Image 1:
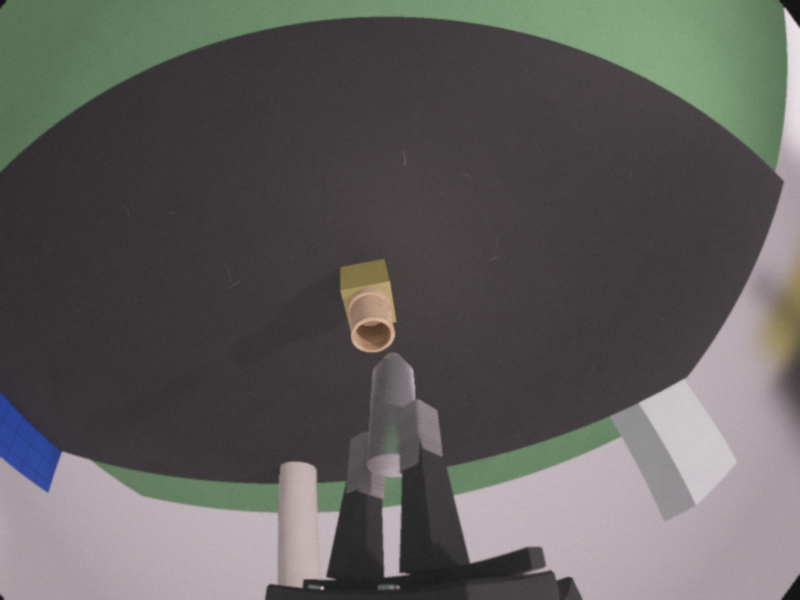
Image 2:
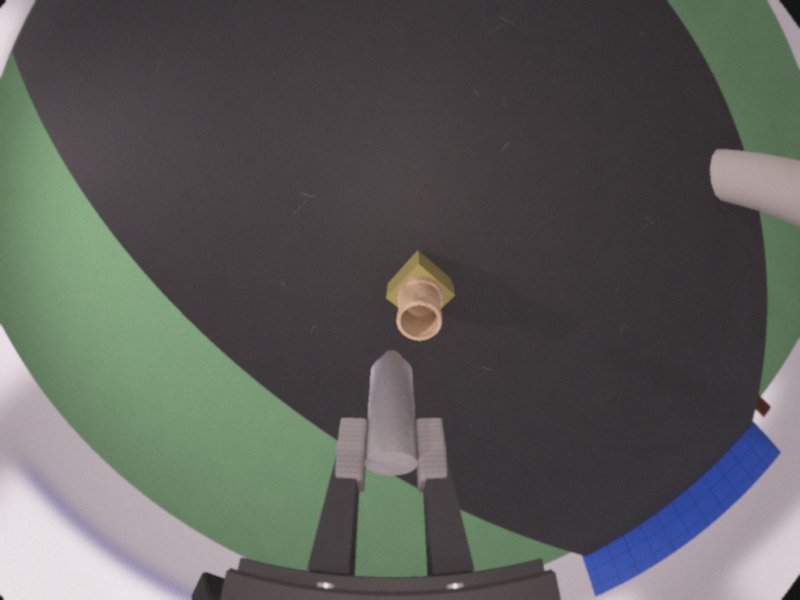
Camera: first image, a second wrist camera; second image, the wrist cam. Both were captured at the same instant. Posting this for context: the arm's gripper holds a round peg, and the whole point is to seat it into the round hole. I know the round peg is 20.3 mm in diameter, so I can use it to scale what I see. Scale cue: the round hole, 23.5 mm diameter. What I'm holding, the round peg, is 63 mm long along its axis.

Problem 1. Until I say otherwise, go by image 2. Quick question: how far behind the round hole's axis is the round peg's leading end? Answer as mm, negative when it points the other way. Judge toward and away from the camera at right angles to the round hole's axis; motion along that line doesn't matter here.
+1.8
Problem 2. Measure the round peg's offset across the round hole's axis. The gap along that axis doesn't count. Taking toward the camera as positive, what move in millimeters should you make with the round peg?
1.8 mm
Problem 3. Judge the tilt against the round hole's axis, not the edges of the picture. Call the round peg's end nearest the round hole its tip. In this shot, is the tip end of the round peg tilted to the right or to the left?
It's tilted to the left.
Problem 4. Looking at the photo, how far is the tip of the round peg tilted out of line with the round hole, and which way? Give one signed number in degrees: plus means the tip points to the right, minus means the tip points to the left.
-6.1°
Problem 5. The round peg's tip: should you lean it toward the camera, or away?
away
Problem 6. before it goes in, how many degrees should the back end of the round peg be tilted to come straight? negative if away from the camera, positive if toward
+4.3°
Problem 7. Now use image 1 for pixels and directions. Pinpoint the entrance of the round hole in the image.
[372, 335]
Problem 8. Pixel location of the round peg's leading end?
[393, 357]
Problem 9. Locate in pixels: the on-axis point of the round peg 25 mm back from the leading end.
[393, 393]
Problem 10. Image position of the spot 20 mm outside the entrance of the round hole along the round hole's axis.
[375, 356]
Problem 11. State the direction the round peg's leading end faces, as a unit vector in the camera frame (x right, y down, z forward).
[0.00, -0.53, 0.85]
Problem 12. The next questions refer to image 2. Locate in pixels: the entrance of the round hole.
[419, 321]
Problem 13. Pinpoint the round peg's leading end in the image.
[391, 355]
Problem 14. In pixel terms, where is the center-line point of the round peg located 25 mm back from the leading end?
[391, 391]
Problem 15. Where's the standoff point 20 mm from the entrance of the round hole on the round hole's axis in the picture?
[418, 340]
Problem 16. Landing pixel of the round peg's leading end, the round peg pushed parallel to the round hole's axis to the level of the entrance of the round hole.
[397, 322]
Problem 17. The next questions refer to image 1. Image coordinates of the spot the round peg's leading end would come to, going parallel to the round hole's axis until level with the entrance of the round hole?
[385, 321]
